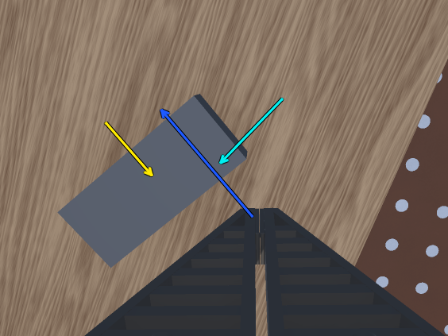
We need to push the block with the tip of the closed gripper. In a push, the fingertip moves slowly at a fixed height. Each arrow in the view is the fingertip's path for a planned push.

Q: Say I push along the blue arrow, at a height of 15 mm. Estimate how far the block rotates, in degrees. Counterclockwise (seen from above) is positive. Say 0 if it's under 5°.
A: 51
